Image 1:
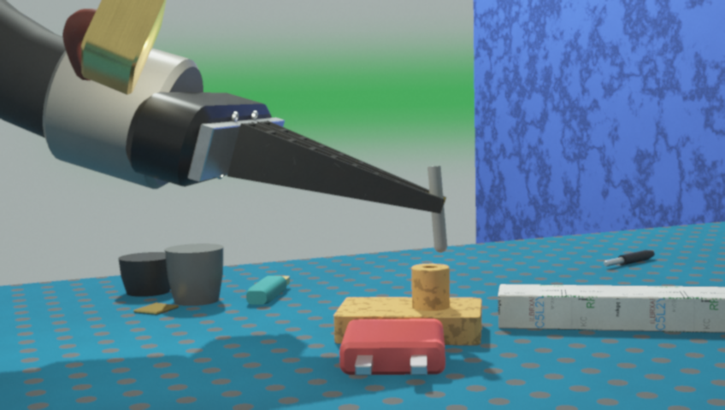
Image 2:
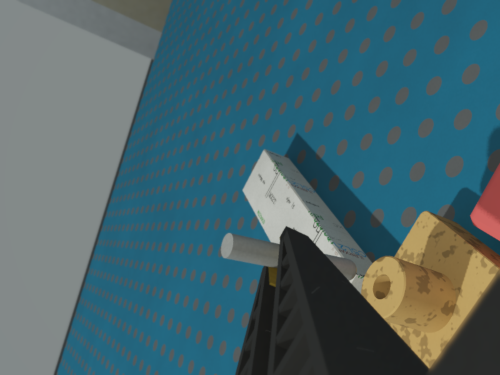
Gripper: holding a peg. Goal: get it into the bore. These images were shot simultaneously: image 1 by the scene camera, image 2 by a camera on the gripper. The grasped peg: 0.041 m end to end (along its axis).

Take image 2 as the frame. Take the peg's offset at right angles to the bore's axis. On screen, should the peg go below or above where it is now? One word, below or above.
below
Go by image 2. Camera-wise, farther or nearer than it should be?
Farther
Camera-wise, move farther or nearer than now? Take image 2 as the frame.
Nearer
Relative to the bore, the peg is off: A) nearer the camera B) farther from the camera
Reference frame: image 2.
B
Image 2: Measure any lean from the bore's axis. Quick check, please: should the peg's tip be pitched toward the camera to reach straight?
Yes
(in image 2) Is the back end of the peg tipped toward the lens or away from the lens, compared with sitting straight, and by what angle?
Toward the lens, 3°
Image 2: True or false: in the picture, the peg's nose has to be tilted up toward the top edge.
False
